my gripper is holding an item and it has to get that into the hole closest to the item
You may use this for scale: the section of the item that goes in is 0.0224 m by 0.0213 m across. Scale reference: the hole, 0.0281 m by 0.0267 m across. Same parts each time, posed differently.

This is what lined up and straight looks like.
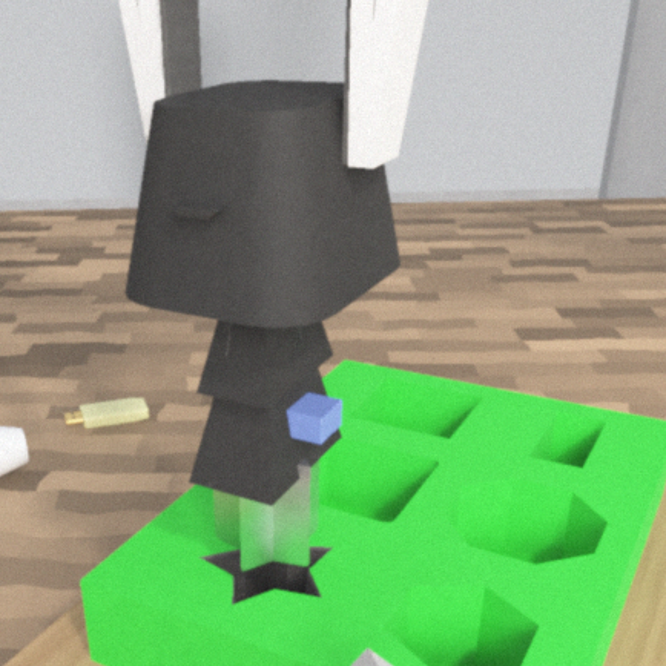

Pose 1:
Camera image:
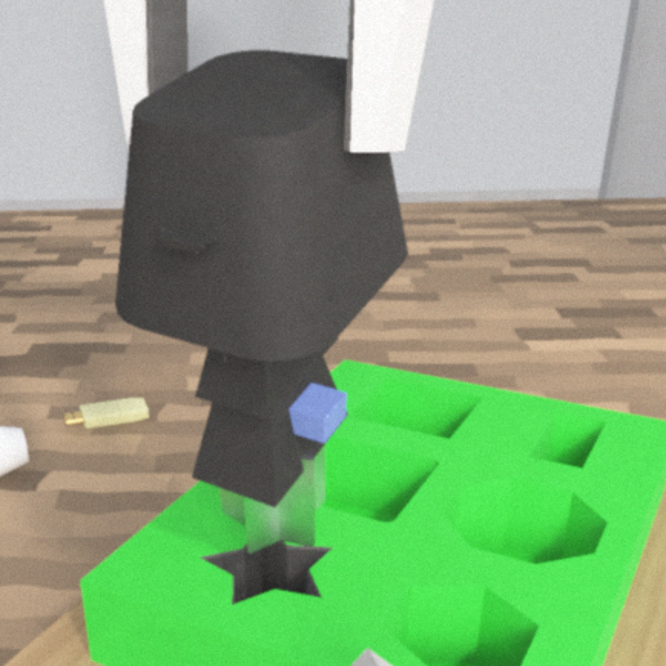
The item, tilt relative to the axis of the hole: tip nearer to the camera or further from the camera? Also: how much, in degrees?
Further, 11.6 degrees
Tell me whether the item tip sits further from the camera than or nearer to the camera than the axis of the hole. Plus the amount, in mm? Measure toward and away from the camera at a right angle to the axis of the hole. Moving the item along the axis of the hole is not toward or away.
Further, 2.4 mm
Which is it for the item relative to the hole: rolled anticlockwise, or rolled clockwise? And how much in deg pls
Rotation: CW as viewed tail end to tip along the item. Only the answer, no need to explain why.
Clockwise, 0.8 degrees
